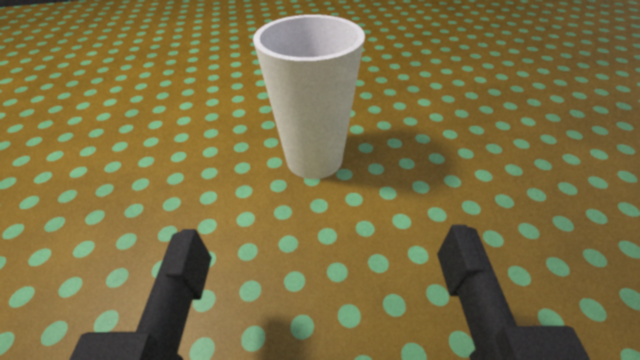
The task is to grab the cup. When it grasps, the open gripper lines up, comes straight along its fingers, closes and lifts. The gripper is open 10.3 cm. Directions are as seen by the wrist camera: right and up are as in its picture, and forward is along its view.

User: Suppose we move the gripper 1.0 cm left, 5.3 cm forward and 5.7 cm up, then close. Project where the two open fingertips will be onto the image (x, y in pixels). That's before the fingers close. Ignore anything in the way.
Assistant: (221, 132) and (391, 129)

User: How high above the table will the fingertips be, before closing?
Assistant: 5.8 cm

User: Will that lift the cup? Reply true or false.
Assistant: false
